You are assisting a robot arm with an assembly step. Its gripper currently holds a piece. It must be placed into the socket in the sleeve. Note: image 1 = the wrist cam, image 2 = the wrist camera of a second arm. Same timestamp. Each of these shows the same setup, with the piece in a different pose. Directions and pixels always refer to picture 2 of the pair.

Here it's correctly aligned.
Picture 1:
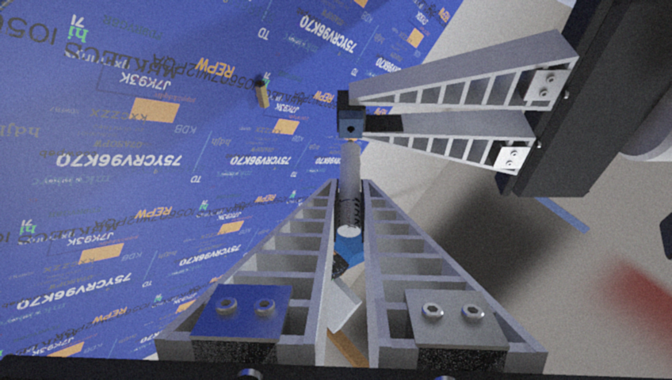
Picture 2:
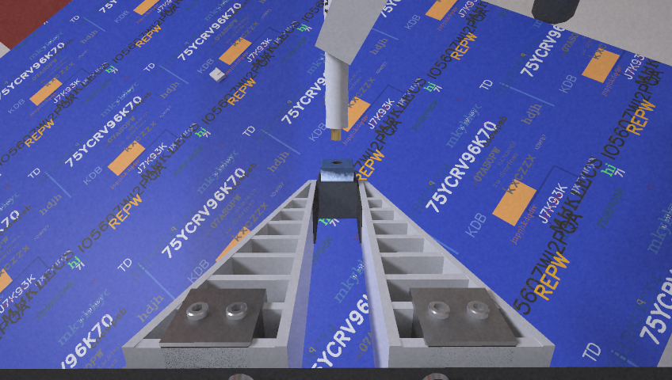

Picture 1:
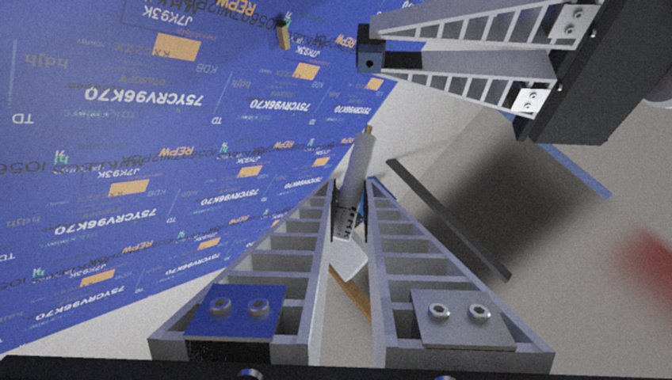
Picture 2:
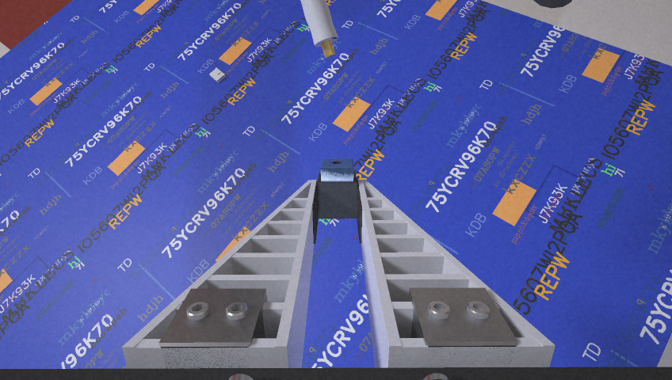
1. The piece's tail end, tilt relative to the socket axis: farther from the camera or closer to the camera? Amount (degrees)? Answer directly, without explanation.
10.8° farther

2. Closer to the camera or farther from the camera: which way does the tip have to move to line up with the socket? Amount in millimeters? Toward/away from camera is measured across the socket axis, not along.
2.3 mm farther

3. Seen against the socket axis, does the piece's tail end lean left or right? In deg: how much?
18.3° left

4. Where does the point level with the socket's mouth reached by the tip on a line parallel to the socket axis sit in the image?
[332, 164]

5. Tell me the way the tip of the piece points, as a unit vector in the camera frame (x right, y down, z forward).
[0.32, 0.93, 0.16]
